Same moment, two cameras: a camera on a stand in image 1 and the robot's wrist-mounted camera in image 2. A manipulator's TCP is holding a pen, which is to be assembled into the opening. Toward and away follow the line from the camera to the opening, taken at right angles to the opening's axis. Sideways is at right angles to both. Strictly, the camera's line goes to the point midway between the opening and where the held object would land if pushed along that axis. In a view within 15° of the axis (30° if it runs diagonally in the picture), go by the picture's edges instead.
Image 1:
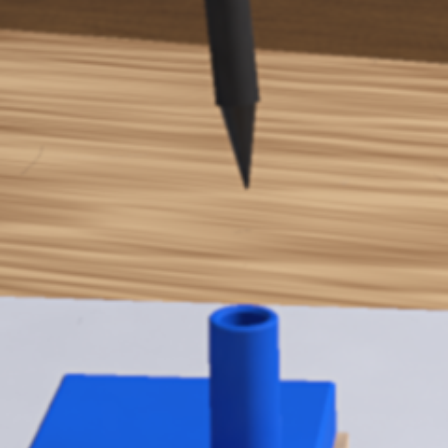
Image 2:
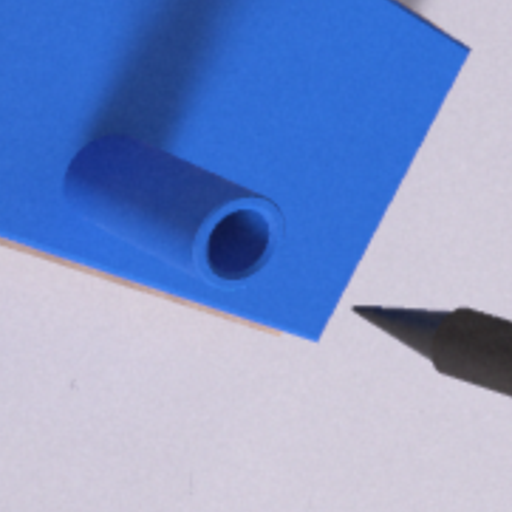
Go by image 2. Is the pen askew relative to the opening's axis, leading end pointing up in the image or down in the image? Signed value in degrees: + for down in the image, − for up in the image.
+7
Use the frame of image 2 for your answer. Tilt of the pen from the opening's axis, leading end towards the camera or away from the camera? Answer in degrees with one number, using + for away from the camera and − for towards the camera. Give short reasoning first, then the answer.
If it were straight, the pen would be seen about 42° from end-on
It's seen about 50° from end-on
Its tail end leans 50 - 42 = 8° away from the camera, so its leading end points towards the camera
Final answer: -8
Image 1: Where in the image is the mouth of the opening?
x=243, y=316
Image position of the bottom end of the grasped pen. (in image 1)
x=246, y=188
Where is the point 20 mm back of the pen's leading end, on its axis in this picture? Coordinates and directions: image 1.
x=235, y=81
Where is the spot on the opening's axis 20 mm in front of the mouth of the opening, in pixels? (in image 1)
x=241, y=214
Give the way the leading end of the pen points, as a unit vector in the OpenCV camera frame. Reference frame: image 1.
[0.10, 0.99, 0.12]
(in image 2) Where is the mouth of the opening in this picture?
x=242, y=242
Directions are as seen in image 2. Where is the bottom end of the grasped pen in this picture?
x=353, y=308
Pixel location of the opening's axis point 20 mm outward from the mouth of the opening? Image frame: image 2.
x=335, y=288
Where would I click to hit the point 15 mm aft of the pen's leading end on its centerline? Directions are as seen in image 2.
x=449, y=338
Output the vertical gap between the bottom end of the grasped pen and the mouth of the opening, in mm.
25.2
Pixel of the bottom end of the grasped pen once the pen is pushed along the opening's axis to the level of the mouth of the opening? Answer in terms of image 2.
x=234, y=249
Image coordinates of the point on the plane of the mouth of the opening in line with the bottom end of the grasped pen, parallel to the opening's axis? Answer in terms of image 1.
x=249, y=317
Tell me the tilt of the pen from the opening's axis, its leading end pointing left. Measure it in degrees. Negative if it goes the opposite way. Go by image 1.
-5
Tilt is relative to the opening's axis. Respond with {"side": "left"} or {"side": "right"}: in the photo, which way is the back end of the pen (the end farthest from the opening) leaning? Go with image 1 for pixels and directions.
{"side": "left"}
